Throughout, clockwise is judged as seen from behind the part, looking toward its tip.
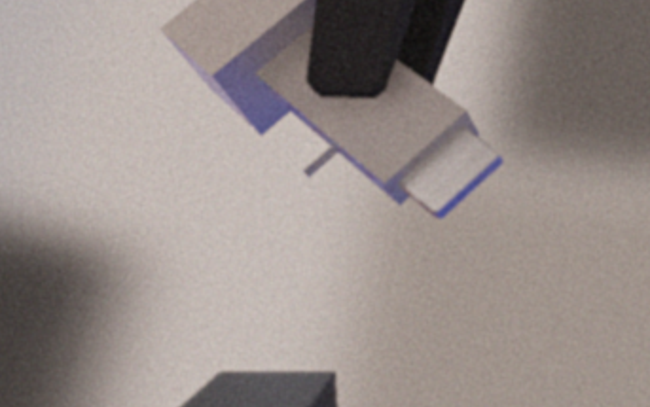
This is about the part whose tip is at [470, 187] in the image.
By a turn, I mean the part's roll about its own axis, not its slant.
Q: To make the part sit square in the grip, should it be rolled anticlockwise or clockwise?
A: Clockwise
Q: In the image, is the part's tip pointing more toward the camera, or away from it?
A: Toward
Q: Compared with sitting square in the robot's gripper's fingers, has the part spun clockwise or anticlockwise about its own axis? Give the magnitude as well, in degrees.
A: 13° anticlockwise
